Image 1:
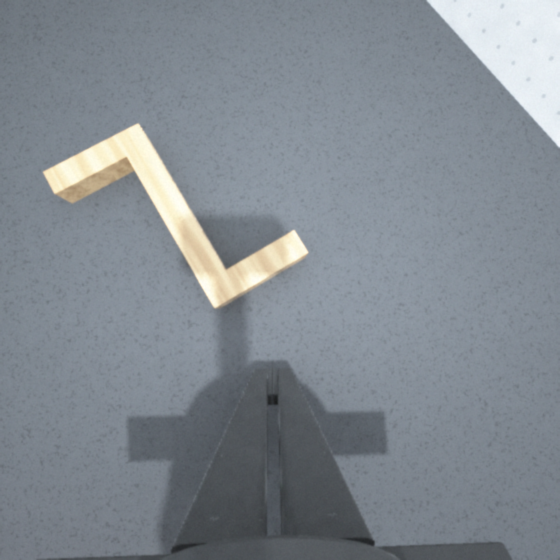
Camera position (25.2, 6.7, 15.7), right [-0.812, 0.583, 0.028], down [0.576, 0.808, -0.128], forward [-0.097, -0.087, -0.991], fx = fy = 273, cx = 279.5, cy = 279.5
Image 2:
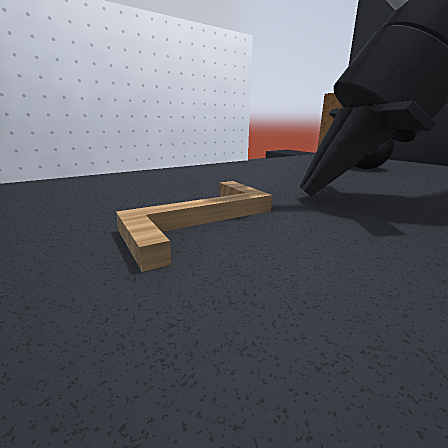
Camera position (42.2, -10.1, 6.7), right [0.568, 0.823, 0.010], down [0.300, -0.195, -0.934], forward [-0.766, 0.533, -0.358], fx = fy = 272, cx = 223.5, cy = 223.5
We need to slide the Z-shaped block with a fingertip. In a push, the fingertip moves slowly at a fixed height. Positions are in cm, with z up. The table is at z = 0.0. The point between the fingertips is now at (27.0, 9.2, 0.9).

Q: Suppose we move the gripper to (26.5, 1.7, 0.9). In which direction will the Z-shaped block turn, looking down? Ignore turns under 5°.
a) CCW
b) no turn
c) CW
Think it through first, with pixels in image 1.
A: The push goes from (272, 372) to (199, 254).
In image 1, it goes mostly up.
The center of mass is at (178, 216).
The push's line passes through the center of mass.
Pushing up, through the center of mass, slides it with almost no turn.
Answer: b

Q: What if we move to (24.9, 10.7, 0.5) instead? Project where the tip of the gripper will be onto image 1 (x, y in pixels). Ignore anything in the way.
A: (320, 371)
